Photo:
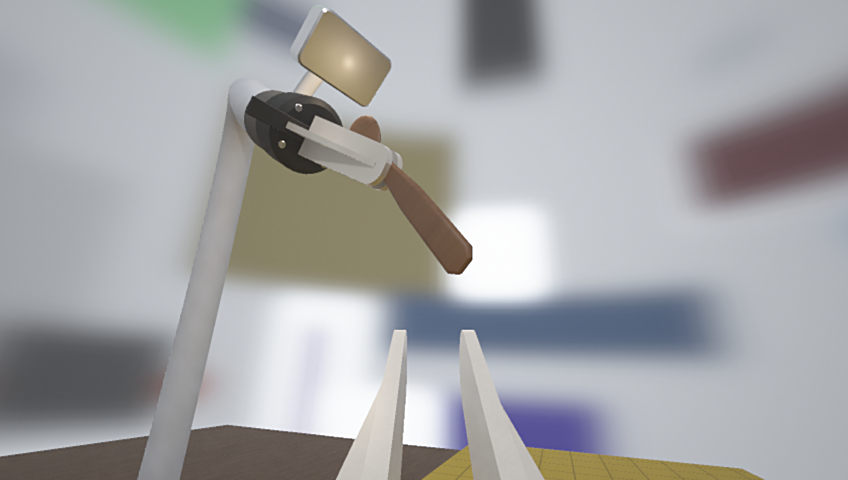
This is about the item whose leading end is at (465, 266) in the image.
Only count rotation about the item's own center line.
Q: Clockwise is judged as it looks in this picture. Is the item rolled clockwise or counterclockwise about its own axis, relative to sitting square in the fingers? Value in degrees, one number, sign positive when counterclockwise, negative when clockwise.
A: 4

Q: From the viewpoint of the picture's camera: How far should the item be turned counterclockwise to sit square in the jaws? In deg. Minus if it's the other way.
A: -4

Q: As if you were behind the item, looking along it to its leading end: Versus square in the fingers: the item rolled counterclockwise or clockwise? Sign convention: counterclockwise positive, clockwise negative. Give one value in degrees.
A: -4
